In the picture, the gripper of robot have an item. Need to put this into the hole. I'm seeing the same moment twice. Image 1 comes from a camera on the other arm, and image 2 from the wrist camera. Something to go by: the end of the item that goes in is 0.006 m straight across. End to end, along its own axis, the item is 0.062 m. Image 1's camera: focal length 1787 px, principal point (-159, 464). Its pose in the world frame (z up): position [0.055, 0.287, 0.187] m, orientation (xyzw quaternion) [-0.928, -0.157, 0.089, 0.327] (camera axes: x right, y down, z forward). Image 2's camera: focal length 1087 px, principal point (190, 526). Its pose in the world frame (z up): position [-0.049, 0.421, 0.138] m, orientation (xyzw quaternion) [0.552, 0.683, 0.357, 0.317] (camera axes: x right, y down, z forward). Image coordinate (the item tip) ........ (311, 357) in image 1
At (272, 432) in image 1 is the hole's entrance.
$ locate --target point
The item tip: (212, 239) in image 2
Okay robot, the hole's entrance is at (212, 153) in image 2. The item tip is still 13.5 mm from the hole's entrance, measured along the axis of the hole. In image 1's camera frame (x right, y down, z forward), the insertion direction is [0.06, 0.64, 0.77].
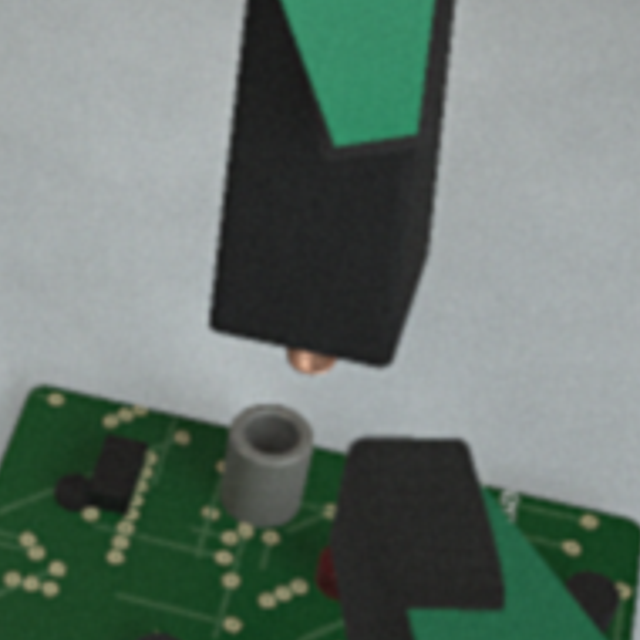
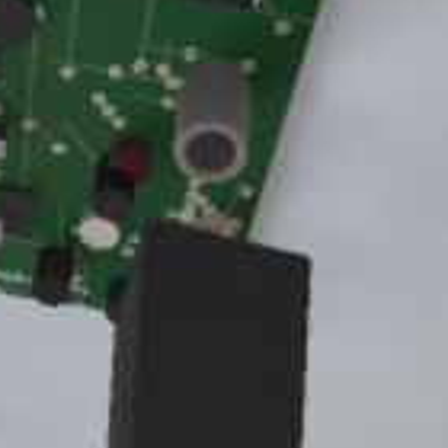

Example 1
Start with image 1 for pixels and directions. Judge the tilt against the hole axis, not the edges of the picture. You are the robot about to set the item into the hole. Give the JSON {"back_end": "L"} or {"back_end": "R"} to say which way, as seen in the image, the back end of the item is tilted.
{"back_end": "L"}
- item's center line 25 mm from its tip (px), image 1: (329, 199)
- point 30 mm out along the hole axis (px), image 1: (305, 256)
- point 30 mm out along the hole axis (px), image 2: (205, 316)
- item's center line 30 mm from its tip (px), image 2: (202, 409)
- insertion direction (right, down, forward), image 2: [0.04, -0.84, 0.54]
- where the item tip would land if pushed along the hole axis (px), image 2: (214, 171)
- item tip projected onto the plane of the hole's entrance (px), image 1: (296, 431)
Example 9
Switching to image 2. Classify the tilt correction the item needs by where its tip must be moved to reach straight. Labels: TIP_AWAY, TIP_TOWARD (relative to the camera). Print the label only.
TIP_TOWARD
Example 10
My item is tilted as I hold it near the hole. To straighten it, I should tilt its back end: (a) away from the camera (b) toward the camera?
a
